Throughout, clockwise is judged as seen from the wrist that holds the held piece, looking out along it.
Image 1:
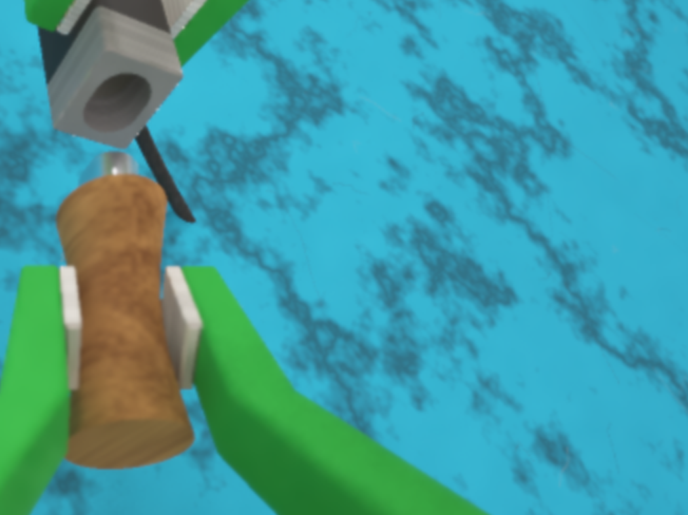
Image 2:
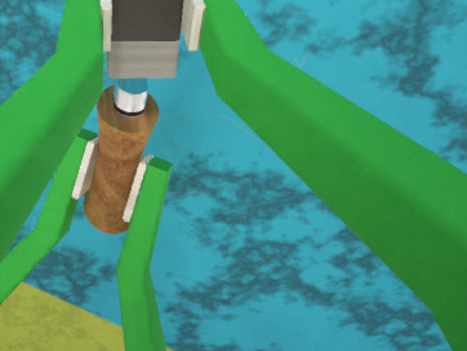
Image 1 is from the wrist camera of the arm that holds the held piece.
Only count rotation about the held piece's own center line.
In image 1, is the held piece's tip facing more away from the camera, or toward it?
away

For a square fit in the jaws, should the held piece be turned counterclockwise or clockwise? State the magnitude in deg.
counterclockwise, 26°
